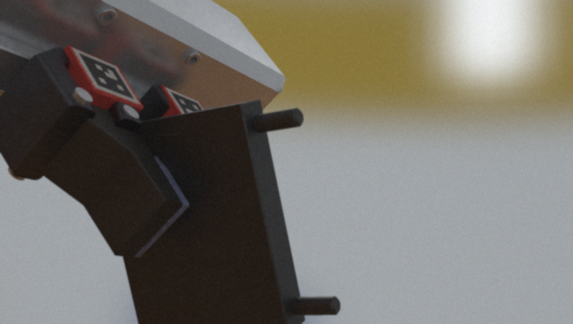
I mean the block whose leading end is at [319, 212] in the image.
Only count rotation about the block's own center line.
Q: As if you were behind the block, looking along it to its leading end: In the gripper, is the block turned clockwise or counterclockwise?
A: clockwise
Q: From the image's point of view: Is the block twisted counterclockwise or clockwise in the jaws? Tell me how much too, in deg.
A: 23° counterclockwise
